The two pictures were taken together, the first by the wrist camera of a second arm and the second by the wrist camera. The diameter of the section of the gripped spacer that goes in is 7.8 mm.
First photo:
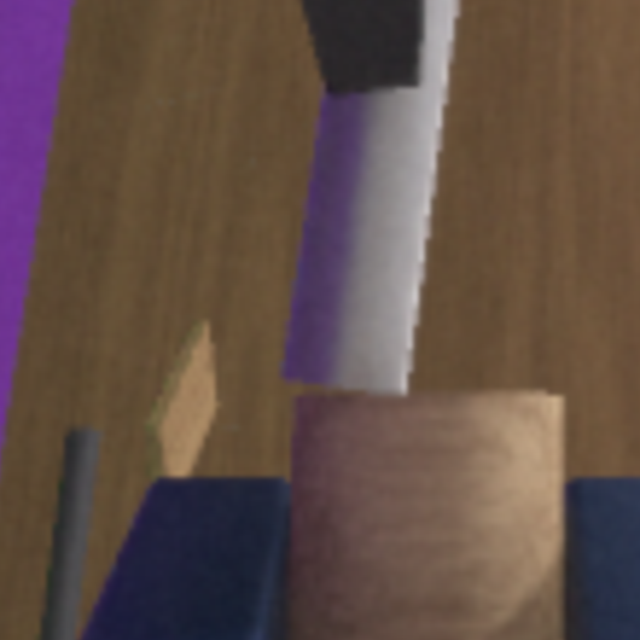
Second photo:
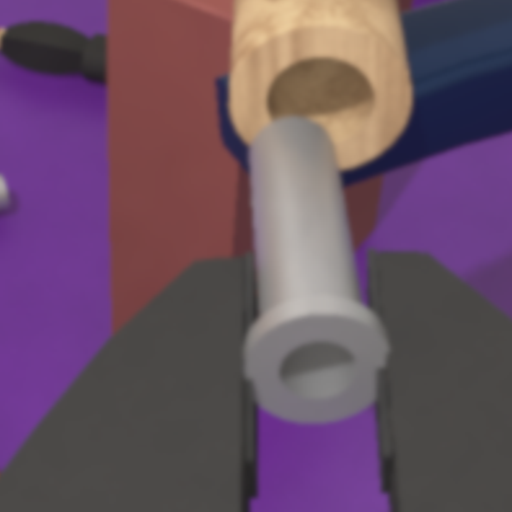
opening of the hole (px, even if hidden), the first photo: (427, 396)
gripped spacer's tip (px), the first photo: (343, 386)
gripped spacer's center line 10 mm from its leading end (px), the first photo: (365, 223)
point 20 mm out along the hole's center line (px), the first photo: (429, 68)
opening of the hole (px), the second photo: (320, 101)
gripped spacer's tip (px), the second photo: (292, 153)
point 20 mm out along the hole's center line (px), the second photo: (329, 259)
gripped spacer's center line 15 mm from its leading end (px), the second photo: (304, 251)
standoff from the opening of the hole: 0.7 mm
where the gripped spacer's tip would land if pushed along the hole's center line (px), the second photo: (292, 149)
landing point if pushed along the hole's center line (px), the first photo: (342, 398)

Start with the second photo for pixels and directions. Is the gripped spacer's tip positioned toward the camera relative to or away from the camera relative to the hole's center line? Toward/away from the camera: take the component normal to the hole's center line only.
away

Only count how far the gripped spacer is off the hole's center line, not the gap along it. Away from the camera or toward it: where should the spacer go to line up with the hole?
Toward it

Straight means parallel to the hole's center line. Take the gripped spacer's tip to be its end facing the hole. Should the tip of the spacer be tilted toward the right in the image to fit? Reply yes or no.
yes

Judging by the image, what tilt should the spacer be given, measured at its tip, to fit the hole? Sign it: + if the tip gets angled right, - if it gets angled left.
3°

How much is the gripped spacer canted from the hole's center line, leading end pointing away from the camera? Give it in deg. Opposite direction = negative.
7

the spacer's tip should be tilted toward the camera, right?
yes

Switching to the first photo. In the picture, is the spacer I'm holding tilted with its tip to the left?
Yes
